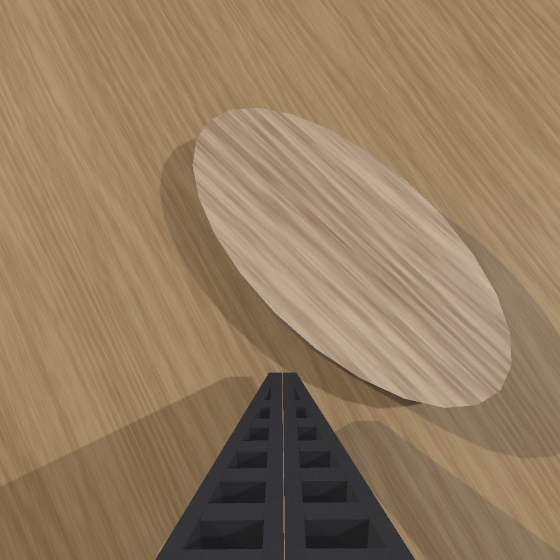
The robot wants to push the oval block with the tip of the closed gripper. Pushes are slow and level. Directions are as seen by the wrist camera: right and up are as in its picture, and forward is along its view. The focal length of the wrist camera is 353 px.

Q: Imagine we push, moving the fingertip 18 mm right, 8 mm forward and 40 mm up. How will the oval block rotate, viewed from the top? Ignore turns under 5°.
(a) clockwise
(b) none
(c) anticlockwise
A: b

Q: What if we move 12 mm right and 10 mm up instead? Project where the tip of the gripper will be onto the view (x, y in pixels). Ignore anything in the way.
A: (321, 358)

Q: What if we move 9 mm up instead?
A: (282, 361)
